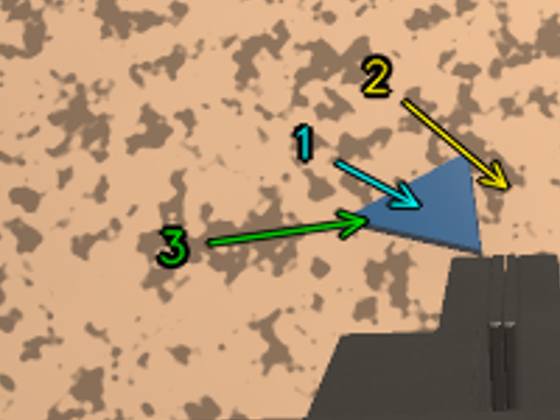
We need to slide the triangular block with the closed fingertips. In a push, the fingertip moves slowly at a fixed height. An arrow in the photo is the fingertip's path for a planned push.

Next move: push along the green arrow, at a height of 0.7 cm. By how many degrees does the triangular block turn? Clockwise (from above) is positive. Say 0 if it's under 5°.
0
